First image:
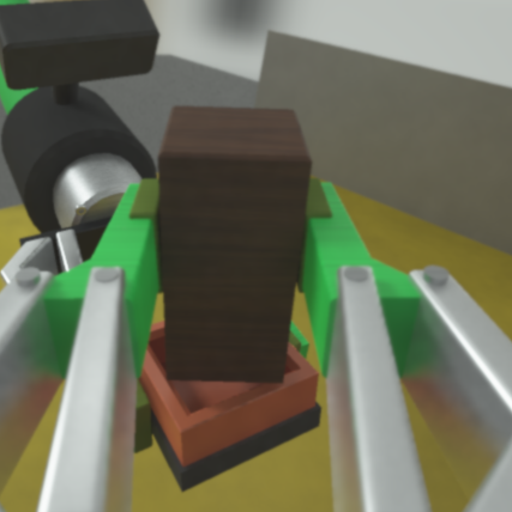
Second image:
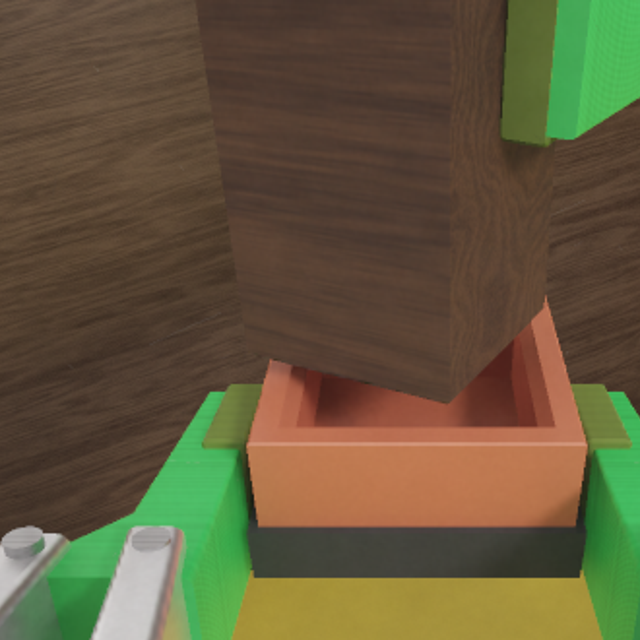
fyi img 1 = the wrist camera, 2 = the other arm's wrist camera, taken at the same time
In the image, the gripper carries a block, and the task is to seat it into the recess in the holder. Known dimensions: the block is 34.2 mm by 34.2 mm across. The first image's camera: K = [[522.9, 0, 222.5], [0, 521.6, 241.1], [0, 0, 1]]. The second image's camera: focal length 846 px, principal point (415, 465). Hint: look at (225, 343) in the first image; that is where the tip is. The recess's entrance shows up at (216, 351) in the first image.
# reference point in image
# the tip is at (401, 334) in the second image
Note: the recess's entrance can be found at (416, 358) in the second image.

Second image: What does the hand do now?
Tilt the block's rear end 2° closer to the camera, pivoting on its tip. Twist it 29° counterclockwise, as seen from its rear end. Shift the block 2 mm right and 1 mm closer to the camera. Then push it straight in.
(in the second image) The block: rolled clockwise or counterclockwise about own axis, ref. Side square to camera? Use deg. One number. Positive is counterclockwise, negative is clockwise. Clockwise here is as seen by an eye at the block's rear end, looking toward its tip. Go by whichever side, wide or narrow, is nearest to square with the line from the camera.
-30
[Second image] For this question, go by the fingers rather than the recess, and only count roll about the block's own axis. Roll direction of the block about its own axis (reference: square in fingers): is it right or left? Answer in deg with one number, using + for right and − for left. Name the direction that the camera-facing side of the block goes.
0
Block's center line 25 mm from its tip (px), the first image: (227, 281)
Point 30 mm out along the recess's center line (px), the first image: (215, 275)
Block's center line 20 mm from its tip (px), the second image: (397, 208)
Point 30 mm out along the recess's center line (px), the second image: (417, 167)
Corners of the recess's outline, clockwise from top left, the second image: (316, 308), (516, 308), (540, 419), (293, 419)
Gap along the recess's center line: 3 mm
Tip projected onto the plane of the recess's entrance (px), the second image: (402, 354)
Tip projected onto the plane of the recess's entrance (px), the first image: (225, 351)
